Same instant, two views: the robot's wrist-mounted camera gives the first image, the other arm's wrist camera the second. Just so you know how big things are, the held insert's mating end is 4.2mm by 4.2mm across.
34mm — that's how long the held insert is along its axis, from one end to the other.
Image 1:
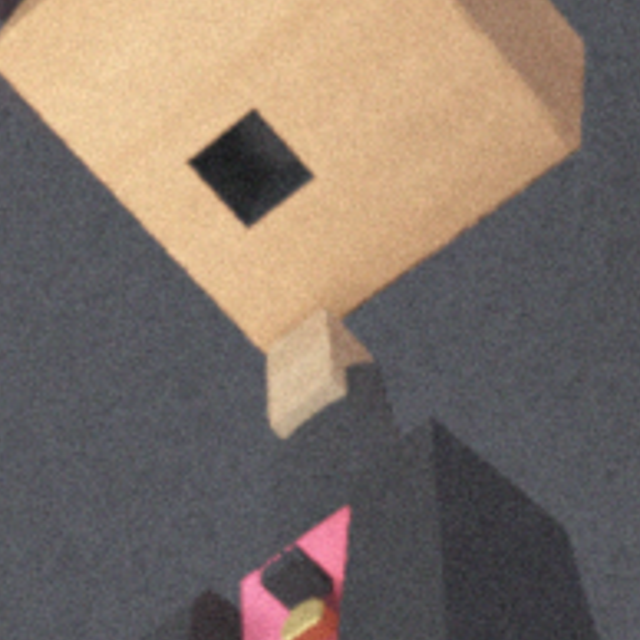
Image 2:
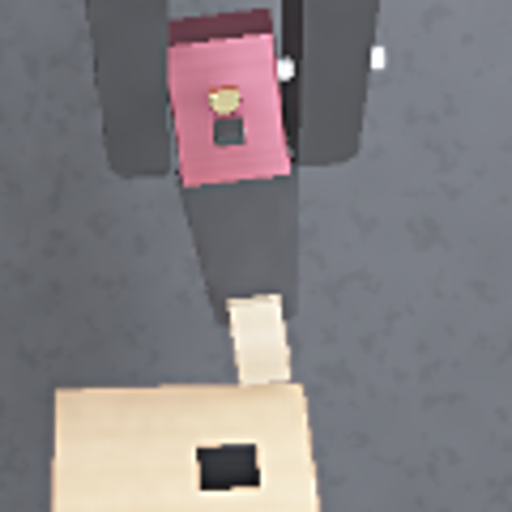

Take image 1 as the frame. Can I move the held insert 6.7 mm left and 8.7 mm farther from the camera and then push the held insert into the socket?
Not yet. That move goes the wrong way. Tilt the held insert's rear end 9 deg left and 3 deg farther from the camera, pivoting on its tip. Shift the held insert 6.7 mm left and 8.7 mm closer to the camera. Then slide it straight in.

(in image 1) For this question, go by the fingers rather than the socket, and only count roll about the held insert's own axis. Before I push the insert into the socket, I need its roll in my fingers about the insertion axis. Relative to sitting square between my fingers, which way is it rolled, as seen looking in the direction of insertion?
Clockwise

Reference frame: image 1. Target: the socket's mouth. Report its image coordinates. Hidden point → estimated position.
[250, 169]

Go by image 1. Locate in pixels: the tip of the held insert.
[320, 352]

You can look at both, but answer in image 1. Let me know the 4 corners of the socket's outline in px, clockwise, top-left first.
[189, 162], [253, 110], [312, 176], [247, 226]

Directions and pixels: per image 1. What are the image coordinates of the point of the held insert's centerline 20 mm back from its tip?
[338, 551]

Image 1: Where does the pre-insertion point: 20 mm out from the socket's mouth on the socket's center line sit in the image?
[182, 345]

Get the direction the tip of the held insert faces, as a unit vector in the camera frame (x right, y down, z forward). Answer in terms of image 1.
[-0.04, -0.54, 0.84]

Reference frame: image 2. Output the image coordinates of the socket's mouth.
[228, 466]

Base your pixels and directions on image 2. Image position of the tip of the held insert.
[264, 368]

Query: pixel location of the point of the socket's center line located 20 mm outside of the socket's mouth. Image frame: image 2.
[232, 285]

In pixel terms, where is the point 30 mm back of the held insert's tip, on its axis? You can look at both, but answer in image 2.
[221, 68]

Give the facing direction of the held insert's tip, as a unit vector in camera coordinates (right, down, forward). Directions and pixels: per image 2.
[0.13, 0.83, 0.54]

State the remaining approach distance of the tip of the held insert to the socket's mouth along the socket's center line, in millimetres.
1.3 mm

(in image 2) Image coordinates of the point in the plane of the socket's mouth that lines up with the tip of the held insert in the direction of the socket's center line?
[264, 379]

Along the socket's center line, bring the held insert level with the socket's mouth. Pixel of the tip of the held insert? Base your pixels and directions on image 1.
[322, 341]

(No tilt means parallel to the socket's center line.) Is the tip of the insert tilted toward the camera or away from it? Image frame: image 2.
toward

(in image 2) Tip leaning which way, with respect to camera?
Toward the camera.
